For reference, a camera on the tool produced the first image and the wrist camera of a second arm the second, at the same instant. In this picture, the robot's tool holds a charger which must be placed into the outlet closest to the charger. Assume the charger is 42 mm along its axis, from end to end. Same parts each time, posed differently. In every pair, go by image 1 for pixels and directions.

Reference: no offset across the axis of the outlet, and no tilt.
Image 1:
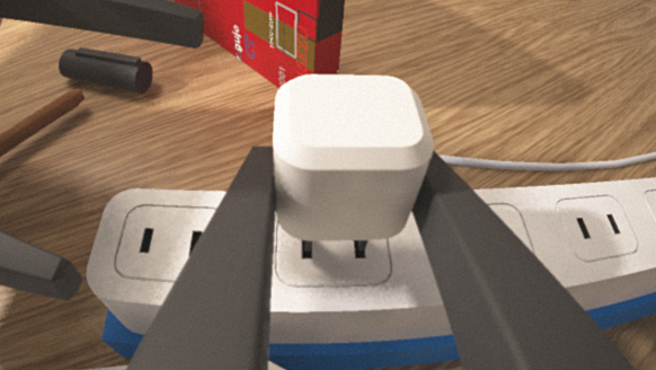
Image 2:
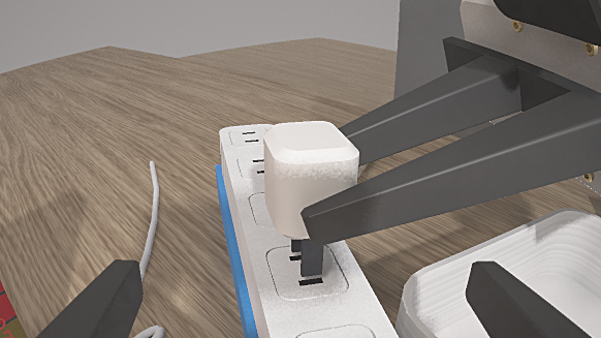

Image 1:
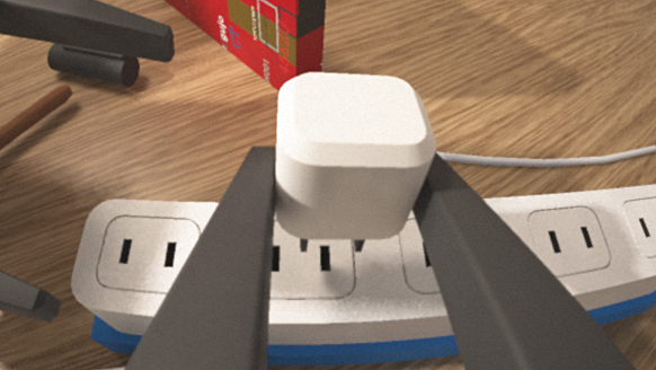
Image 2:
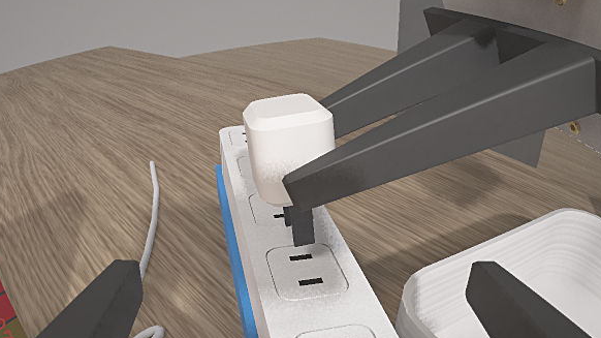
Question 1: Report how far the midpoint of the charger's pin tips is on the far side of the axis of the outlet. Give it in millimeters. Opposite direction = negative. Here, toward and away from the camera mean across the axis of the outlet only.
1
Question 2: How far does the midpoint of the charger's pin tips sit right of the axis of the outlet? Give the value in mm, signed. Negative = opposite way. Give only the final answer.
7
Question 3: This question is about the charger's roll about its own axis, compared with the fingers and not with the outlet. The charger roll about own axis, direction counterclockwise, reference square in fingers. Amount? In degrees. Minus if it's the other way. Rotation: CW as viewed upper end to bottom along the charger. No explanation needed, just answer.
0
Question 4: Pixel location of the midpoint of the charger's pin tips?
(330, 241)
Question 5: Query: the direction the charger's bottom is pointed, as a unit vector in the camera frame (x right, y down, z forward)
[-0.05, 0.74, 0.68]

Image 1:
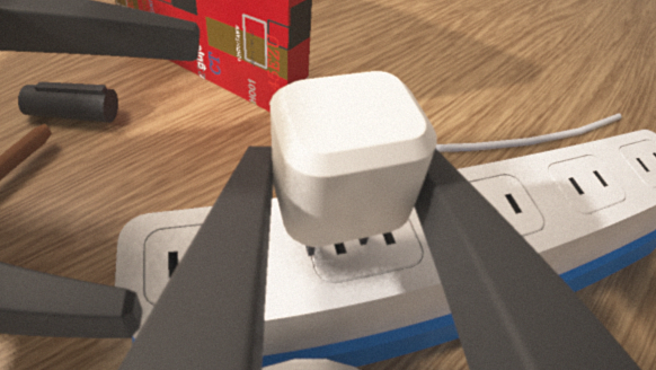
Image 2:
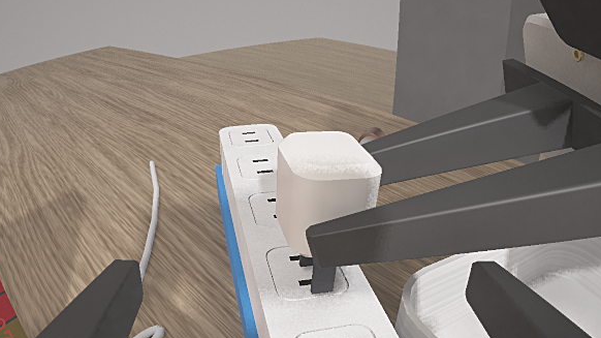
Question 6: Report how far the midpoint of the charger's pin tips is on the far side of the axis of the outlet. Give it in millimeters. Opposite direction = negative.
-4
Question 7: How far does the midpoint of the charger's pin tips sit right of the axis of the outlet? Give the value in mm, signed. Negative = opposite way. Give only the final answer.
-7
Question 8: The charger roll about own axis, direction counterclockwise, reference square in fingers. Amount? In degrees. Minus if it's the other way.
12
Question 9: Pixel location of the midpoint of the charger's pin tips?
(334, 240)
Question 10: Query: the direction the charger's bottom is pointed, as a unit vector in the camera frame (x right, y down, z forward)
[-0.01, 0.72, 0.69]

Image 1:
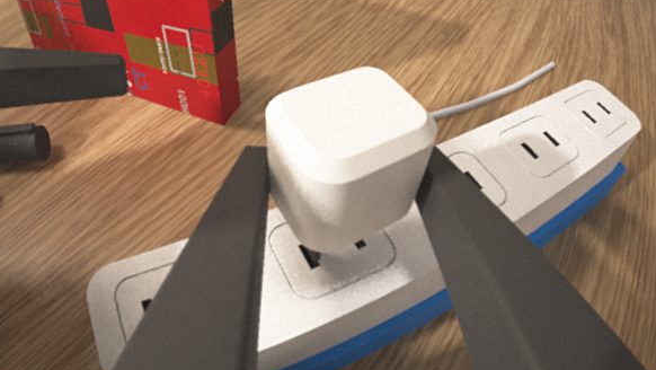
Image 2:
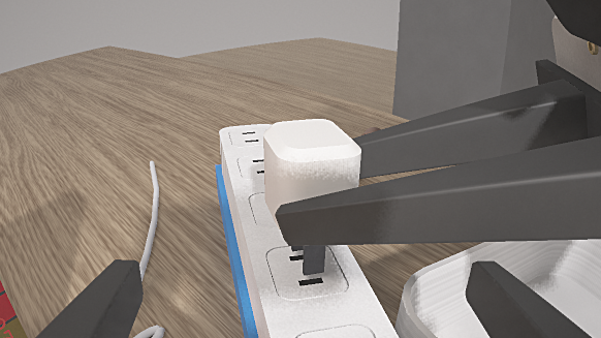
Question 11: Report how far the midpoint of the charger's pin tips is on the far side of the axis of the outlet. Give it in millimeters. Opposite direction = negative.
0
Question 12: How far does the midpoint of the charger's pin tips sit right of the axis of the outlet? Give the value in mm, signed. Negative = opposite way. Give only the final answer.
0
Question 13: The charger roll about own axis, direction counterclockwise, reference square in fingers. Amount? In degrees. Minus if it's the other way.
28
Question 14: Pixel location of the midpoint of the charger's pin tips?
(334, 240)
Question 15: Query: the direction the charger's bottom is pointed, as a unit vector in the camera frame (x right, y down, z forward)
[-0.01, 0.72, 0.69]

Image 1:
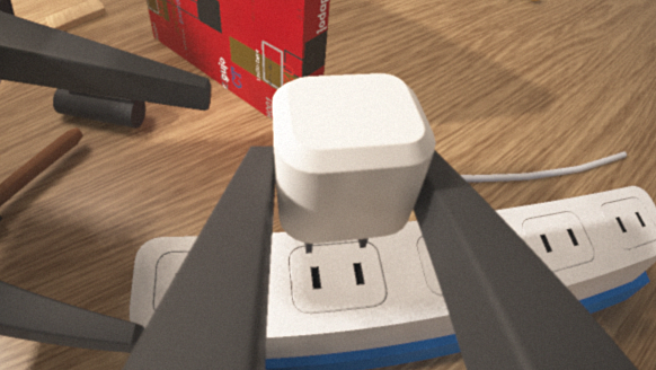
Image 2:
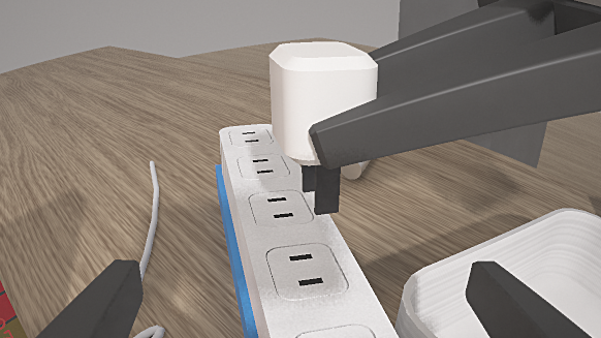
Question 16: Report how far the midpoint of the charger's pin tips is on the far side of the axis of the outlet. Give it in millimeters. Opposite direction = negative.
-3
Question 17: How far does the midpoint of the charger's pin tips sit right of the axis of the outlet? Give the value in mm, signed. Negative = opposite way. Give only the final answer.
-3
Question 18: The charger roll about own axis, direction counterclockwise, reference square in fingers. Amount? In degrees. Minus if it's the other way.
6
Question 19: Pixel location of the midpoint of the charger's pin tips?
(334, 240)
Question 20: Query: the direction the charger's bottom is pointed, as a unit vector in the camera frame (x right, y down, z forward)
[-0.01, 0.72, 0.69]

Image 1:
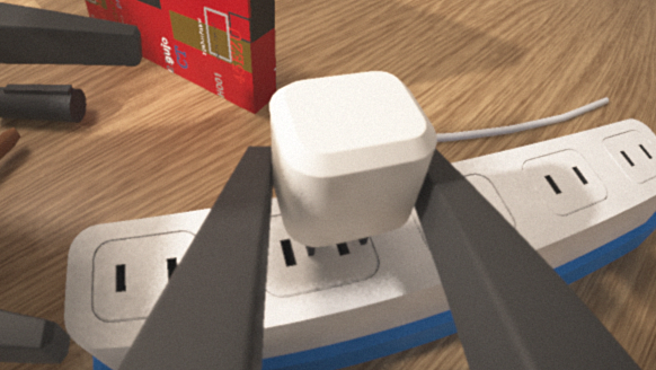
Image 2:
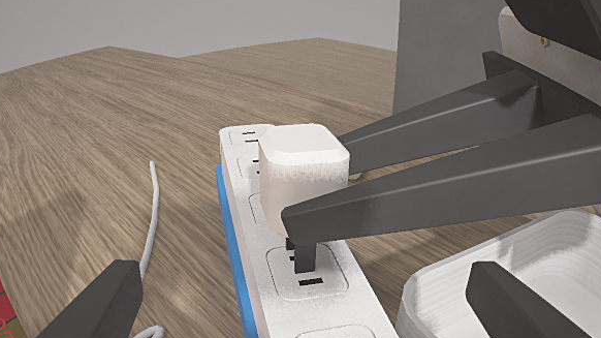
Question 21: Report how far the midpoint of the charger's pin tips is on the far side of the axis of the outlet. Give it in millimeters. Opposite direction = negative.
2
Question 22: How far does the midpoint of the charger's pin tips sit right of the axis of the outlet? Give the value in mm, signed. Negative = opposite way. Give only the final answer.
4
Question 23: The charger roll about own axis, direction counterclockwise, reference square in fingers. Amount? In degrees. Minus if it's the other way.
13
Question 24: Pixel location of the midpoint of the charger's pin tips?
(334, 240)
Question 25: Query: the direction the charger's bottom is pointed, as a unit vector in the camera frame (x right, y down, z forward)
[-0.01, 0.72, 0.69]
